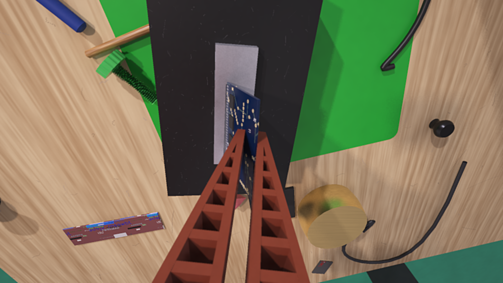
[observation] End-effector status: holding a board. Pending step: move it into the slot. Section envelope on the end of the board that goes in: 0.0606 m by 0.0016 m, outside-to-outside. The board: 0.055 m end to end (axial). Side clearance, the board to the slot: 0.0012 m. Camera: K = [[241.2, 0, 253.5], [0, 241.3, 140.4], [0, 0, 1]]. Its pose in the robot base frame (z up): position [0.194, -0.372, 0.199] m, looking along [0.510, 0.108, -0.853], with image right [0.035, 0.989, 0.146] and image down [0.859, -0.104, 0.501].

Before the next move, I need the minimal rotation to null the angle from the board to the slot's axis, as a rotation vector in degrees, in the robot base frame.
[14, 6, 0]
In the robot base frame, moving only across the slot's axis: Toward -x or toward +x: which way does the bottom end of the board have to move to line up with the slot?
+x
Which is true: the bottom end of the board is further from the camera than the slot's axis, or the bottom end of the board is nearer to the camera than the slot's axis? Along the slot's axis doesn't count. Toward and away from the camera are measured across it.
nearer
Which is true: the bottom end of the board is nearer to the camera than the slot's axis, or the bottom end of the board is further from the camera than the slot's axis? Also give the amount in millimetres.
3.6 mm nearer
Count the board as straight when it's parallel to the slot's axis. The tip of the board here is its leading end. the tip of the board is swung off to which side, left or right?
left
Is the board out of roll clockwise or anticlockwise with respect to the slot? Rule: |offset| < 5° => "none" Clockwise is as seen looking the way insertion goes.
none
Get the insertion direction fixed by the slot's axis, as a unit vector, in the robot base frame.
[0.00, 0.00, -1.00]
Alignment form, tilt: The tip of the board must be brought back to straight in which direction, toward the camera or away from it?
The tip must be brought back 6° toward the camera.
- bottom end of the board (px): (227, 123)
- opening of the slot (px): (227, 124)
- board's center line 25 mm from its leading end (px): (238, 135)
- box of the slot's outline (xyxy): [223, 84, 231, 158]
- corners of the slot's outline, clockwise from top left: (225, 84), (231, 84), (227, 158), (223, 158)
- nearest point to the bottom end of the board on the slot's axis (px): (227, 127)
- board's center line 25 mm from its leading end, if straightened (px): (229, 140)
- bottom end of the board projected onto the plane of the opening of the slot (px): (226, 120)
